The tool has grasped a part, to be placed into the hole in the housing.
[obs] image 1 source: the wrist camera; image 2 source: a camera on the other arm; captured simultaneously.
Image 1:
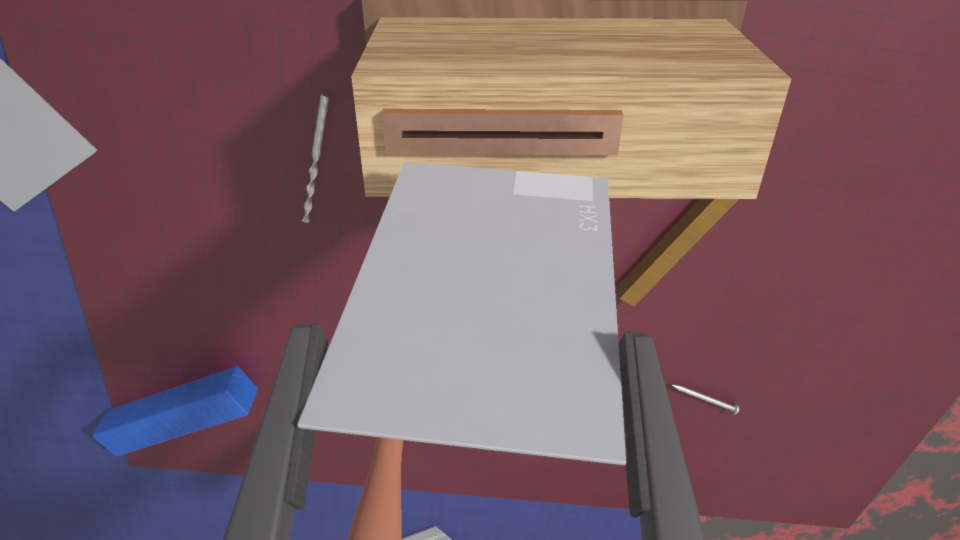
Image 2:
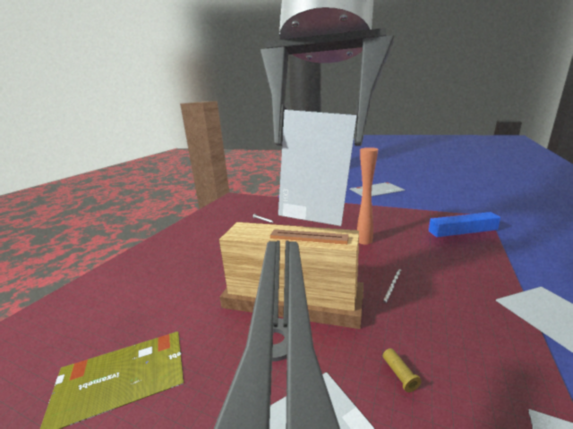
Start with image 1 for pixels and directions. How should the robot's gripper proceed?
Swing the part's back end 6.5° to the right and 3.5° toward the viewer, pivoting on its tip. Shift the part 0.54 cm toward the viewer. Then push it straight in.
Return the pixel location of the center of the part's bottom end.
[504, 170]
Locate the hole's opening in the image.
[502, 134]
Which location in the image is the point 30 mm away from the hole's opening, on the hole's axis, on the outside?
[504, 188]
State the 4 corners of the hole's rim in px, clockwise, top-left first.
[401, 130], [602, 131], [601, 139], [402, 137]
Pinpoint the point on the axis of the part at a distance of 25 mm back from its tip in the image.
[495, 226]
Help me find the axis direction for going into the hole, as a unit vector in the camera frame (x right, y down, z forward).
[0.01, -0.59, 0.81]
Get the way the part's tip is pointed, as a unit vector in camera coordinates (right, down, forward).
[0.12, -0.64, 0.76]
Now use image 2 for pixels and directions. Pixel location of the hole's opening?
[308, 234]
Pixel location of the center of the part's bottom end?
[308, 220]
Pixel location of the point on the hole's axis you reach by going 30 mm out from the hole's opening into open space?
[307, 201]
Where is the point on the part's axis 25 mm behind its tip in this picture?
[311, 191]
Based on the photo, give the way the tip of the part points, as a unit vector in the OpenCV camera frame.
[-0.07, 0.93, 0.35]
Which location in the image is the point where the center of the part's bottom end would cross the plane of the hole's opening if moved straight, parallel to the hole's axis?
[309, 231]
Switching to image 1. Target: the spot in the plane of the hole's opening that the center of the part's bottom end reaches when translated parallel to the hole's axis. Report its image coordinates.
[503, 152]
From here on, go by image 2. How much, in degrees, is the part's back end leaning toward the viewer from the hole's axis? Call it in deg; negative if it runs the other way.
-2.4
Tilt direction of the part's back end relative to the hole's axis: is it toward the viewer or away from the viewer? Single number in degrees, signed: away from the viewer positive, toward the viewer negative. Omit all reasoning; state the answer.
2.4
